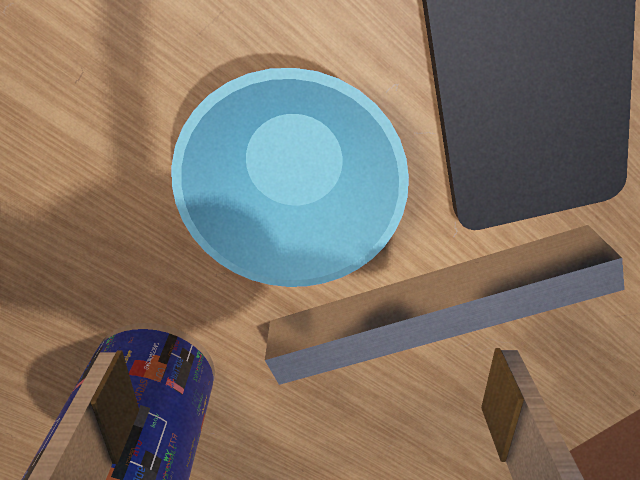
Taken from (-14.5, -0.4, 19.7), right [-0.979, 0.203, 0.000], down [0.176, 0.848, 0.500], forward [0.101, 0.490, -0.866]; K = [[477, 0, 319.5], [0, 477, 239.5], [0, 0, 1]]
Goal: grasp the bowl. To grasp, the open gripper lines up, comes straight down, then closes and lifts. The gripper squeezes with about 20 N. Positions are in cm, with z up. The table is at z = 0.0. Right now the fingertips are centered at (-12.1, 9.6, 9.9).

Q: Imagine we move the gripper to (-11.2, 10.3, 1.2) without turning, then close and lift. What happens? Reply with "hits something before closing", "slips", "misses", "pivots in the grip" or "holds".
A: slips
